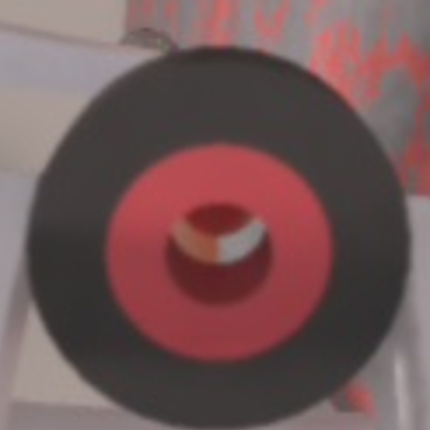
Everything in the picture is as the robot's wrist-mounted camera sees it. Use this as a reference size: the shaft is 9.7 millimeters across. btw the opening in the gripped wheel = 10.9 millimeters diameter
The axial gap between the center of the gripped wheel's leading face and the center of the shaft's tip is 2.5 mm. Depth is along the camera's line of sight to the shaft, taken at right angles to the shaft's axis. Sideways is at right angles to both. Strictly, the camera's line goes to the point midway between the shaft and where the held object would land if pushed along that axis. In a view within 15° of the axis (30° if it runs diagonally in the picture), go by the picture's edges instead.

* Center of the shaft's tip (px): (221, 200)
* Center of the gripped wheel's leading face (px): (217, 216)
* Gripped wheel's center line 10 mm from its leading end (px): (218, 240)
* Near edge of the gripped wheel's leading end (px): (137, 64)
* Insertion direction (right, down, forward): [-0.01, -0.08, 1.00]
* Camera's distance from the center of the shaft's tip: 13.7 cm
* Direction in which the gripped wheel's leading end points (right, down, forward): [0.11, -0.07, 0.99]
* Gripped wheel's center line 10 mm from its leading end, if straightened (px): (230, 241)
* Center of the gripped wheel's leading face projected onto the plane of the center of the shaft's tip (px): (214, 211)
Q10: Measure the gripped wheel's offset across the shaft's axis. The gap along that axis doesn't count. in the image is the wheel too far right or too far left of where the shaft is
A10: too far left
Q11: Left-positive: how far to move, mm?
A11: -1.2 mm
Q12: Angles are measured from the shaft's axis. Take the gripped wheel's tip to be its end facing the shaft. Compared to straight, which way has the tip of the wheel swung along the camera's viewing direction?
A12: Away from the camera
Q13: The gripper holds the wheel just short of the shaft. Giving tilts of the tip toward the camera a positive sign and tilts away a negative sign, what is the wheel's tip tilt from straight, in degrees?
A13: -3.8°
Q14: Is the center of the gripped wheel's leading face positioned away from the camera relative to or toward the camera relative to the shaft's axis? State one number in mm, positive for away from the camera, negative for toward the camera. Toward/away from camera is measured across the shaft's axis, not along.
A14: 0.7
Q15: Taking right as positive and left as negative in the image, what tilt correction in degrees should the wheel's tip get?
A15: -6.1°
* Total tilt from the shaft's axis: 7.2°
